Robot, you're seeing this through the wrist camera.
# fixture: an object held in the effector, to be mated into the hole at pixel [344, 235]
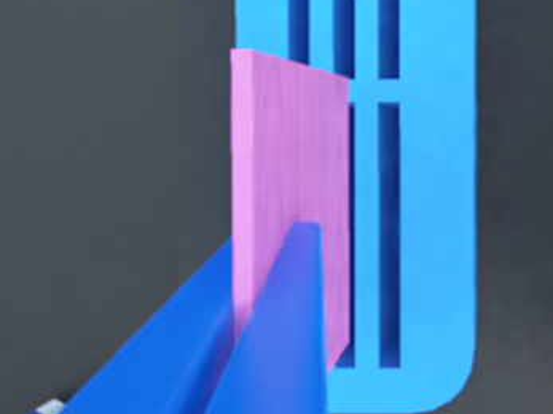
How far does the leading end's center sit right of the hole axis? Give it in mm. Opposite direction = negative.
1

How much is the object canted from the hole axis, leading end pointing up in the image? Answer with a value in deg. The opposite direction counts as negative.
1

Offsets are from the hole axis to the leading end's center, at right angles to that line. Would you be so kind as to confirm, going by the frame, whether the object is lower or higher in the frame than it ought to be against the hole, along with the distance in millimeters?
Higher, 5 mm
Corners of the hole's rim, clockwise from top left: [332, 102], [355, 102], [355, 368], [333, 368]
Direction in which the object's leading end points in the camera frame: [0.00, -0.03, 1.00]
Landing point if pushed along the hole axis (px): [347, 208]
